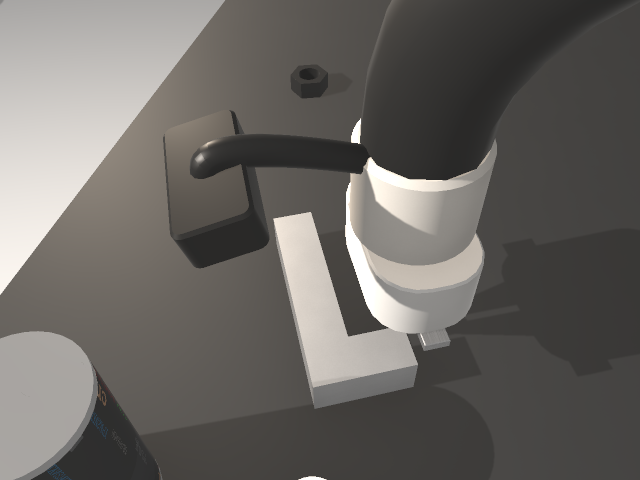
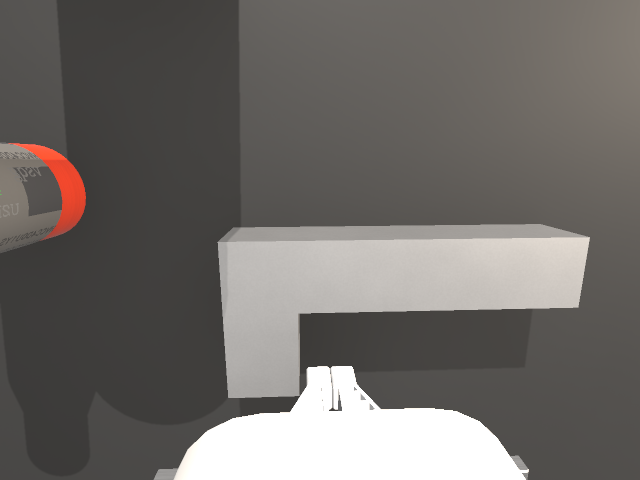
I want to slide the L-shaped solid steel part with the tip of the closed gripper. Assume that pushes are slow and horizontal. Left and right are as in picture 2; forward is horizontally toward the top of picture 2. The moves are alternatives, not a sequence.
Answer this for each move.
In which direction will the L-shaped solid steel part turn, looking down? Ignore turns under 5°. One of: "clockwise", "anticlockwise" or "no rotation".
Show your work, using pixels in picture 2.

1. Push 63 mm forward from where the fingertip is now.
Center of mass: (368, 280)
Path: (329, 377) to (330, 239)
Looking along the push, its line passes 16 mm left of the center of mass.
Pushing on the left turns it clockwise.
Answer: clockwise

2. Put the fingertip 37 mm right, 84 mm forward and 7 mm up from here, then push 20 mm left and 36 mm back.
Center of mass: (368, 280)
Path: (430, 188) to (373, 279)
Looking along the push, its line passes 1 mm right of the center of mass.
That leaves almost no lever to turn it.
Answer: no rotation
